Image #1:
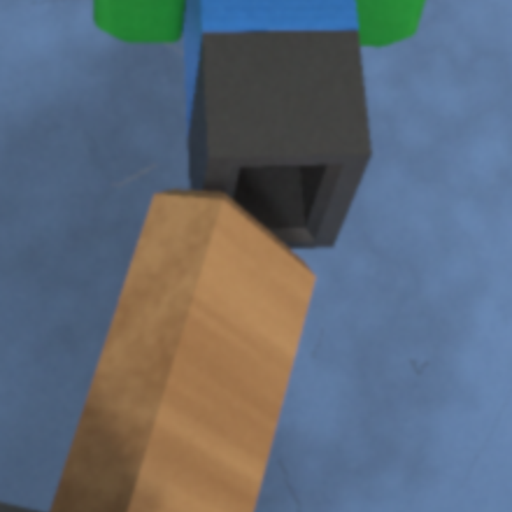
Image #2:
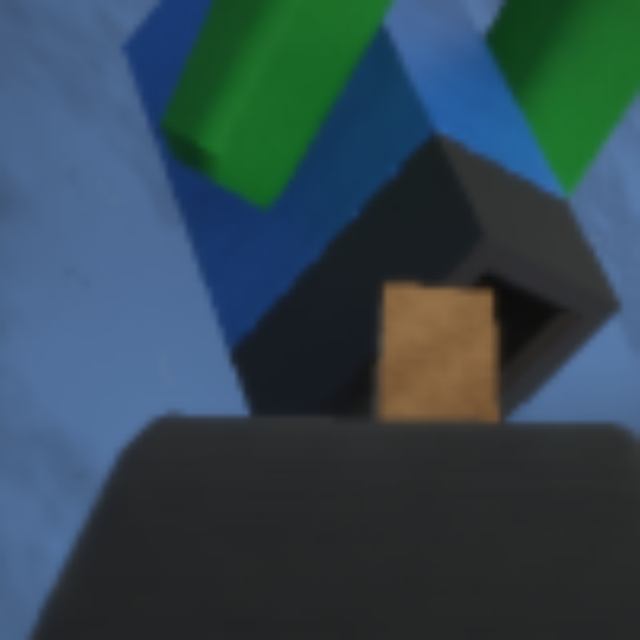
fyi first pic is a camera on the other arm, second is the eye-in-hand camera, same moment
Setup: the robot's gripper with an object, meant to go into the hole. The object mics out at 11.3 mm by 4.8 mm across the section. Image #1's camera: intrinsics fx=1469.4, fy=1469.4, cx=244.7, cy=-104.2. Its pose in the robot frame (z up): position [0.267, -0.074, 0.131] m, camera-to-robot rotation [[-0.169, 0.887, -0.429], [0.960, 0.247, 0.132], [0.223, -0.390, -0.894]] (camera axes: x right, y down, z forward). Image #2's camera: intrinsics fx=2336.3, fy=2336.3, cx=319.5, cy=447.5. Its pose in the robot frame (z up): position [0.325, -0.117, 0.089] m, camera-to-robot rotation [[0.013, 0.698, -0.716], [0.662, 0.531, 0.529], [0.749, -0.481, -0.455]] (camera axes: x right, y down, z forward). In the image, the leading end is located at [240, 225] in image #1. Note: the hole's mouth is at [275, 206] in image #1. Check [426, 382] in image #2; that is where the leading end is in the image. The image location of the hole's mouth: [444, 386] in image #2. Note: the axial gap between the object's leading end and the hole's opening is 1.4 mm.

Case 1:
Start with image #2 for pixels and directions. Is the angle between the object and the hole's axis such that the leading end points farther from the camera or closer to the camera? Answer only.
farther

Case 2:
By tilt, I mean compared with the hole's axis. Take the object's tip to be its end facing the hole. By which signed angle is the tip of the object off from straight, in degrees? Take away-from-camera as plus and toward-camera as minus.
+14.6°

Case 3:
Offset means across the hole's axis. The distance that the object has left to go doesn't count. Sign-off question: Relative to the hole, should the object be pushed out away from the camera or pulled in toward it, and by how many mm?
Out away from the camera, 2.2 mm

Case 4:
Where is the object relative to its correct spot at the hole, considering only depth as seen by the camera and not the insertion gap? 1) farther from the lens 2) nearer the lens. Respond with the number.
2

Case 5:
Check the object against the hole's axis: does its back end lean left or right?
left

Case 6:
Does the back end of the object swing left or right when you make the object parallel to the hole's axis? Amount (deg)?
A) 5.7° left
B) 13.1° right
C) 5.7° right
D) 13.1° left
B

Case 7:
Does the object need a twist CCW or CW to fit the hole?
It needs a 35.3° twist CW.

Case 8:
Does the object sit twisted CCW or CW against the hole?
It sits twisted 35.3° CCW.
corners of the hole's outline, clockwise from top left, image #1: [241, 170], [331, 168], [306, 238], [226, 240]
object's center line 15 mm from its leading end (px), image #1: [163, 486]
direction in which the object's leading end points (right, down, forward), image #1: [0.28, -0.83, 0.48]
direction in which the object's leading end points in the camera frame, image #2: [0.04, -0.60, 0.80]
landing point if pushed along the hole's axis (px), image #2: [417, 362]
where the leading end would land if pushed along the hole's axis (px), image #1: [239, 203]
